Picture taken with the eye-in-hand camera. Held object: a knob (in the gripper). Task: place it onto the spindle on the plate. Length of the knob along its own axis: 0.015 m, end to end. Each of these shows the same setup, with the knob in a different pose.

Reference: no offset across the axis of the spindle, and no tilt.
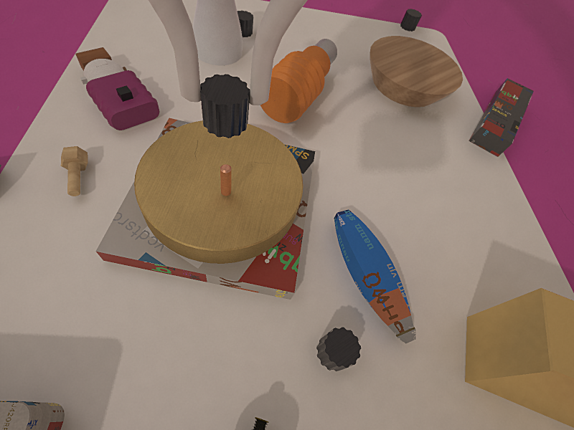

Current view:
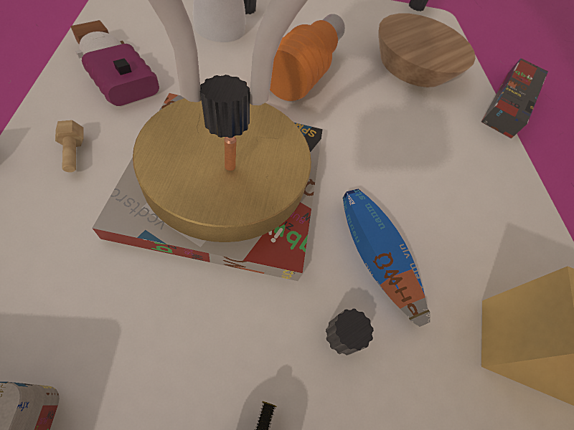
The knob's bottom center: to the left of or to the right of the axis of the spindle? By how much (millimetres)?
left, 1 mm

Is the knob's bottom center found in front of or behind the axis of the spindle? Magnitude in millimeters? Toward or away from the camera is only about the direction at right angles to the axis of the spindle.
in front, 5 mm

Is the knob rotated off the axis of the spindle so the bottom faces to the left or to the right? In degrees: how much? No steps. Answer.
right, 3 degrees
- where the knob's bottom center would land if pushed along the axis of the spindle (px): (227, 146)
